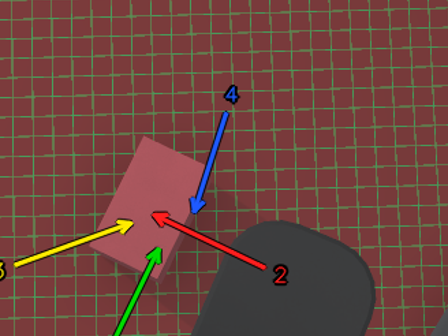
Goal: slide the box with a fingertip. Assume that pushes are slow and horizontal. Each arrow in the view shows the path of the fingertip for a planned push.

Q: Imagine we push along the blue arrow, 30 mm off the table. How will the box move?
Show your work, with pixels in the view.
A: The push goes from (226, 113) to (194, 211).
In the view, it goes mostly down.
The center of mass is at (152, 212).
The push's line passes right of the center of mass.
Pushing down, right of the center of mass, turns it clockwise.
Answer: It slides, and turns clockwise by about 35° (seen from above).
